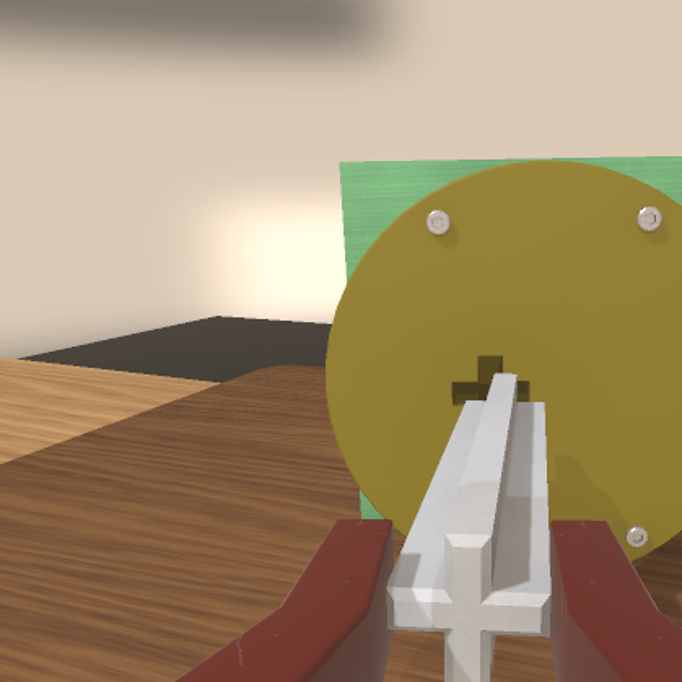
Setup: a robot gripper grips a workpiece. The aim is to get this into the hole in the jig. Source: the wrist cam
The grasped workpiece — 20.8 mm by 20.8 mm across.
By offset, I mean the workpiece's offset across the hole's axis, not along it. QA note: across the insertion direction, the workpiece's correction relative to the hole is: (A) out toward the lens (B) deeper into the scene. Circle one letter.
A
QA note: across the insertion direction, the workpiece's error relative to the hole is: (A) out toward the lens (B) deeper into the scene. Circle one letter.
B
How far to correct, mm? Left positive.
3.6 mm
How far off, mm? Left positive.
-3.6 mm
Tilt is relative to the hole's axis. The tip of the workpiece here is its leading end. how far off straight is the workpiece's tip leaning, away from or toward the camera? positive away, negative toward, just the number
+3.5°
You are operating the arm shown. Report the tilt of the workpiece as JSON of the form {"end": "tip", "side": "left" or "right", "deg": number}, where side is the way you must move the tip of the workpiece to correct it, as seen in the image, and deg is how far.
{"end": "tip", "side": "left", "deg": 4.0}
